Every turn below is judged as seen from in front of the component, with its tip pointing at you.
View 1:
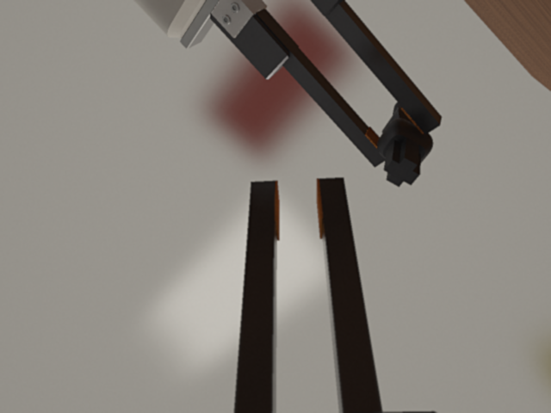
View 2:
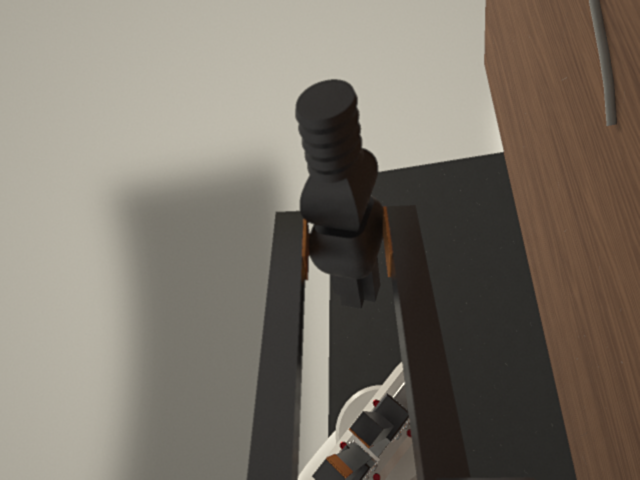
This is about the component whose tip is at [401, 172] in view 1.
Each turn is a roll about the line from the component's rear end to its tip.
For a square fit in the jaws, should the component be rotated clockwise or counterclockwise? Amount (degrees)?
19° clockwise
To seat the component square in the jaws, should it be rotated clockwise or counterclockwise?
Clockwise
